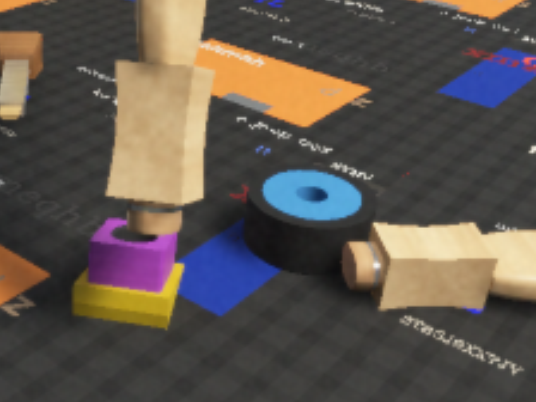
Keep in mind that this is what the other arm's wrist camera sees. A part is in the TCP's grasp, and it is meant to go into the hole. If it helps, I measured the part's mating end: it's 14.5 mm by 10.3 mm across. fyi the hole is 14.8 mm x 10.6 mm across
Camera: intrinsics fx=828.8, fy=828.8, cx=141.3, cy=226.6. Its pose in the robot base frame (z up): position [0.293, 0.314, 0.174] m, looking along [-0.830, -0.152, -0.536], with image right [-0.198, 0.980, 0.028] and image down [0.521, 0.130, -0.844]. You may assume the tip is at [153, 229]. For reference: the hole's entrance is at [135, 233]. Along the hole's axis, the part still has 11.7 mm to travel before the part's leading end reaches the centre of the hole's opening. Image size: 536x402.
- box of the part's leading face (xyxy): [127, 224, 178, 235]
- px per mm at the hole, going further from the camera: 1.1
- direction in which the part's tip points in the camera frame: [-0.08, 0.99, 0.15]
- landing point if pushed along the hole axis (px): [148, 281]
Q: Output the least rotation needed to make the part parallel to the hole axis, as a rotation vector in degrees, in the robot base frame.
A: [-2, 7, 0]
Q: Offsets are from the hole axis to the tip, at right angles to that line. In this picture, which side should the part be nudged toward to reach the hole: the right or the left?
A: It should be nudged toward the left.
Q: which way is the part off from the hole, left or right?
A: right
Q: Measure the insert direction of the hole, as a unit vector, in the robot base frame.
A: [0.29, 0.00, -0.96]
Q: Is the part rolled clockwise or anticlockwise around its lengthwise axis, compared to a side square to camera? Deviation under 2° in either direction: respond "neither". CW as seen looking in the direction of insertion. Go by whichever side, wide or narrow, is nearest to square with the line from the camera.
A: clockwise
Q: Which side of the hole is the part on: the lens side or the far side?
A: the lens side
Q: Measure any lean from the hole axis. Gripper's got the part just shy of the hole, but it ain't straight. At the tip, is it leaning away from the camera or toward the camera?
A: Toward
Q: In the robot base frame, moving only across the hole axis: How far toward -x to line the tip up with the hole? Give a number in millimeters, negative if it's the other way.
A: 34
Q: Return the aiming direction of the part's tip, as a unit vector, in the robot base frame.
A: [0.40, 0.03, -0.92]
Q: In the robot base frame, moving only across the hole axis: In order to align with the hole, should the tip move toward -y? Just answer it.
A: yes
